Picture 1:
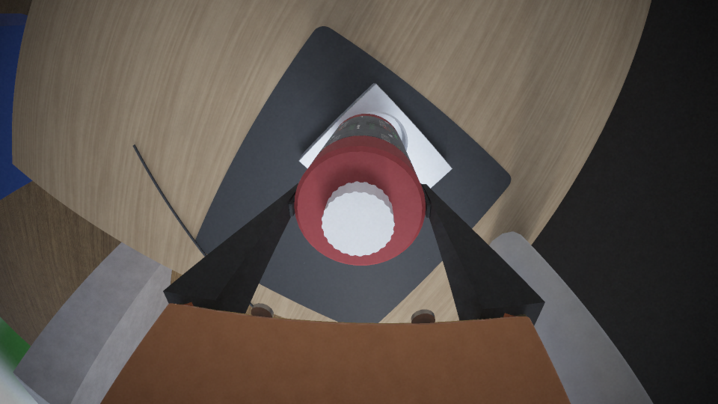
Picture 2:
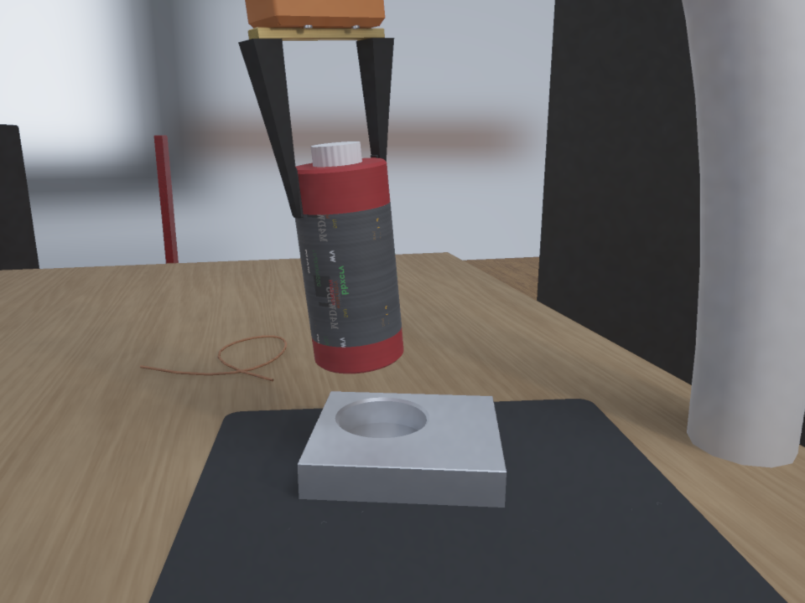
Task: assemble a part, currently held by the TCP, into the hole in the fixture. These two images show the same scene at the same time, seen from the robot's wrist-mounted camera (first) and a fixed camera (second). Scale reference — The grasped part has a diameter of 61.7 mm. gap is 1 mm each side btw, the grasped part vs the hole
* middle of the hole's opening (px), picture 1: (376, 143)
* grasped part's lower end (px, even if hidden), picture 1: (366, 148)
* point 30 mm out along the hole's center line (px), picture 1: (379, 150)
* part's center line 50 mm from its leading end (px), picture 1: (364, 163)
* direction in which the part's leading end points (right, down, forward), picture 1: [0.05, -0.40, 0.92]
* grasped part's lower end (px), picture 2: (359, 356)
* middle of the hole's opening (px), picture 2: (382, 416)
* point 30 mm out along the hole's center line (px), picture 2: (382, 377)
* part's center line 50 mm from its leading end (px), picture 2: (351, 287)
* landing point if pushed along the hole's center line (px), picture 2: (360, 419)
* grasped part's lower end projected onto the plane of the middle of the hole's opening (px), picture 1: (362, 137)

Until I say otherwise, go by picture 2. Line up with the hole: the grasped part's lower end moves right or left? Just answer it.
right

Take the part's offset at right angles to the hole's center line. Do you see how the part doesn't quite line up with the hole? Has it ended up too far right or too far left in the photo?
It's ended up too far left.

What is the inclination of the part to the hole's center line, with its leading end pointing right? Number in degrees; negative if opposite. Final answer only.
5

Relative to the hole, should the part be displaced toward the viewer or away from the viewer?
Away from the viewer

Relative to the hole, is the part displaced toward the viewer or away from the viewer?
Toward the viewer

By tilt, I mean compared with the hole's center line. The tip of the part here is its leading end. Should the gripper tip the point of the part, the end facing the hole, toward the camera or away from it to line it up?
Toward the camera

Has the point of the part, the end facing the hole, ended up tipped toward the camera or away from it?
Away from it
